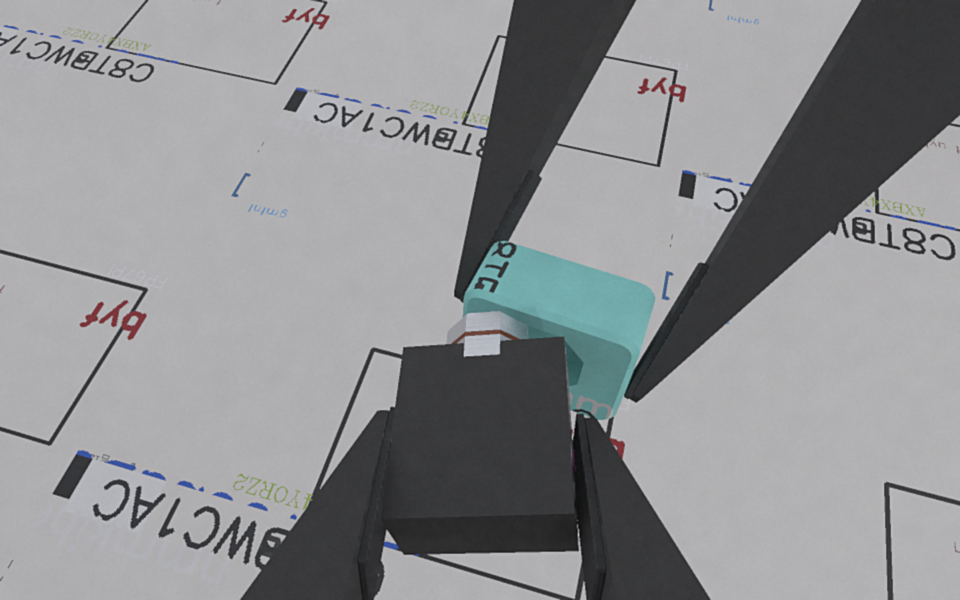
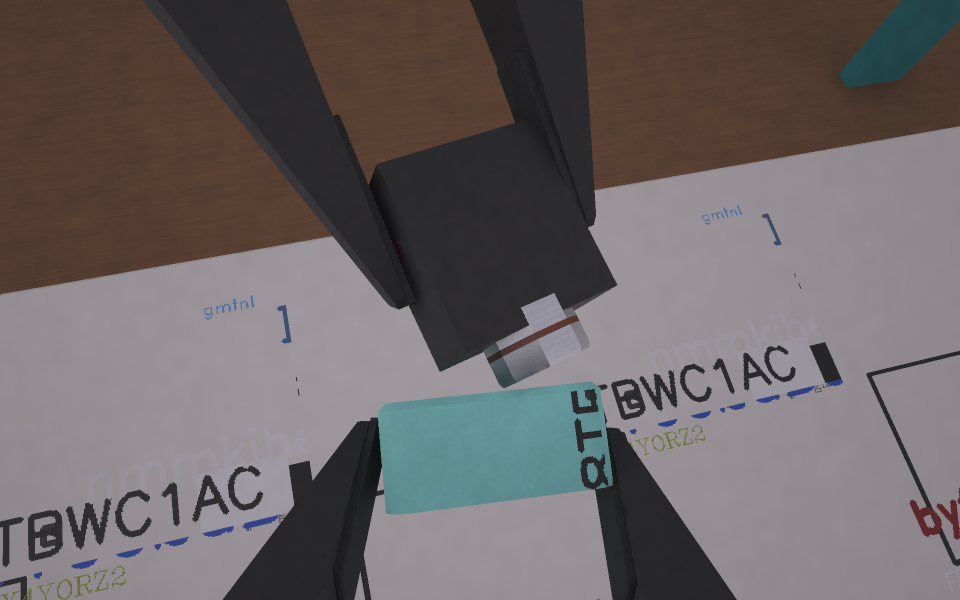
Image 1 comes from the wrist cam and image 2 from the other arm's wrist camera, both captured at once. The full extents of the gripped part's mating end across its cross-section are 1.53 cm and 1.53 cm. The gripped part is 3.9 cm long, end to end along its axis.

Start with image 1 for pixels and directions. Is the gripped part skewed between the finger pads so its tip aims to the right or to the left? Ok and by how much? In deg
0°
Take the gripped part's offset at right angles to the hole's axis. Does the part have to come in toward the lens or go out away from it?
out
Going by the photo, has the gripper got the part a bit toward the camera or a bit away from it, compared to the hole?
A bit toward the camera, 4.2 mm.
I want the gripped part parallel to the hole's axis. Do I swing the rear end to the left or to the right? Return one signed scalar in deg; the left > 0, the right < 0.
20
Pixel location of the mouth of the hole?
x=538, y=359
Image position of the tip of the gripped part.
x=489, y=335
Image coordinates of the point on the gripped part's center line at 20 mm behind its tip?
x=486, y=427
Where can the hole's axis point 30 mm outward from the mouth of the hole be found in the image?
x=484, y=487
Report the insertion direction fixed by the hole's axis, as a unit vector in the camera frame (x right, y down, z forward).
[0.36, -0.67, 0.64]
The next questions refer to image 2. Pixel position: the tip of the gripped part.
x=546, y=367
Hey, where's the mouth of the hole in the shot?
x=484, y=393
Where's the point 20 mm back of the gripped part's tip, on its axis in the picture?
x=493, y=260
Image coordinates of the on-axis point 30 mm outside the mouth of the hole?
x=466, y=223
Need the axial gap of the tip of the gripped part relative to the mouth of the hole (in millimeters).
3.1
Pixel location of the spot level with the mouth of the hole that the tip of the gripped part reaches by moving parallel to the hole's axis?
x=549, y=386
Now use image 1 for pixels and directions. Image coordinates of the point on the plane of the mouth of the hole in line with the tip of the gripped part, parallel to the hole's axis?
x=495, y=324
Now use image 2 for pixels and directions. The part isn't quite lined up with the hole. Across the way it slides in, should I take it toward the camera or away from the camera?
away
